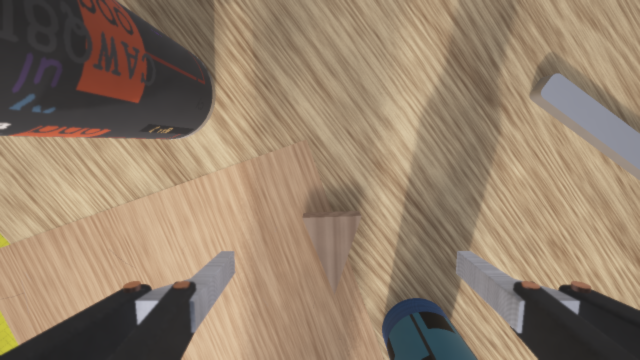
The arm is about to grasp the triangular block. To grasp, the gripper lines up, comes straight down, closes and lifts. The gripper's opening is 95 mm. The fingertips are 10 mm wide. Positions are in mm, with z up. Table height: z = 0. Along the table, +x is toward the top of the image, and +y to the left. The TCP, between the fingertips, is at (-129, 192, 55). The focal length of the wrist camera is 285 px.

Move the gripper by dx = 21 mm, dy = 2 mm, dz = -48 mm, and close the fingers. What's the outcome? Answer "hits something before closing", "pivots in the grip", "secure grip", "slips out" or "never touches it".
never touches it
